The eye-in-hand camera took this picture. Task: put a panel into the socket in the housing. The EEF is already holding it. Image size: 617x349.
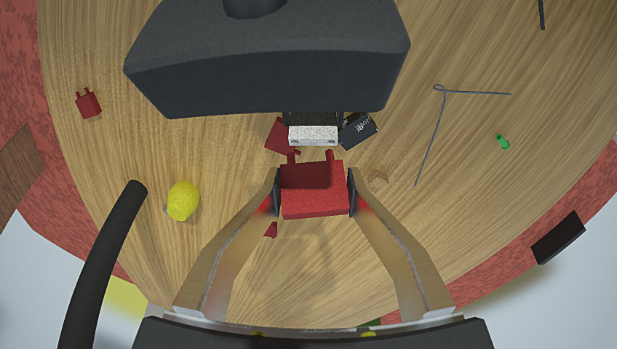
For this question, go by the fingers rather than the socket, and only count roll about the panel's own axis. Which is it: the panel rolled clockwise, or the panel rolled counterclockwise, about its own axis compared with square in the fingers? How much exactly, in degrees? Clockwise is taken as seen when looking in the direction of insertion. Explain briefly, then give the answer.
Across its leading end, its midline runs from x=286, y=154 to x=332, y=150
Square in the fingers, that would run from x=286, y=154 to x=332, y=150
So it's rolled about 0°
=> 0°
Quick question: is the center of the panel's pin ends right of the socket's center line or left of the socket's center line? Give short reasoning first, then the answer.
Leading end at x=309, y=152, socket at x=313, y=142
Gap along the axis ≈ 10.8 mm
Pushed straight in, it lands at x=310, y=139
Its miss has a component of 3.1 px left
Scale that way ≈ 1.41 px/mm
Offset = 3.1 / 1.41 = 2.2 mm
=> left
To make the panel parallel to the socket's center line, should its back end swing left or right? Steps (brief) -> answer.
Leading end at x=309, y=152
30 mm back along its center line: x=314, y=193
If it were straight, that would be at x=309, y=193
The difference has a component of 4.6 px right
At about 1.61 px/mm, that's 4.6 / 1.61 = 2.9 mm
Its back end leans asin(2.9 / 30) = 6° that way, so its leading end points left
=> left
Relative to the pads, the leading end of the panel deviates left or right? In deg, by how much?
left, 5°
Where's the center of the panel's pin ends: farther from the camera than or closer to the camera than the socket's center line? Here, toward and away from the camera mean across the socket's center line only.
closer
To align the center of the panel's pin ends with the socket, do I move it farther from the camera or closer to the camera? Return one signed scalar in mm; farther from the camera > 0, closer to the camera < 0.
+3.6
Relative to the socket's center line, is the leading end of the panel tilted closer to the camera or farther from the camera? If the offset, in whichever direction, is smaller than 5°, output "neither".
neither
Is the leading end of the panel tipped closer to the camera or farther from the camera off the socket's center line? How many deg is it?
0°
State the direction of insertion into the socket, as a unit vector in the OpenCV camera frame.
[0.01, -0.89, 0.46]
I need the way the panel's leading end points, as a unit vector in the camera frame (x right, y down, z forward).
[-0.09, -0.88, 0.46]
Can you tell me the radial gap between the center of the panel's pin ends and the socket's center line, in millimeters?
4.2 mm
